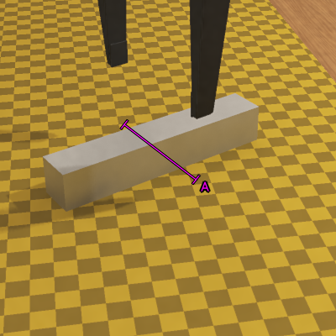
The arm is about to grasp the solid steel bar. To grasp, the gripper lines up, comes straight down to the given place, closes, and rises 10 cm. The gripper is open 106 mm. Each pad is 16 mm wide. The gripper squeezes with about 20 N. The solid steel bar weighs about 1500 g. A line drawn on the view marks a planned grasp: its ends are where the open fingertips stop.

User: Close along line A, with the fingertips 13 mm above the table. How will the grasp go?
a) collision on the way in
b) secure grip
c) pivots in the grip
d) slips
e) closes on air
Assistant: b
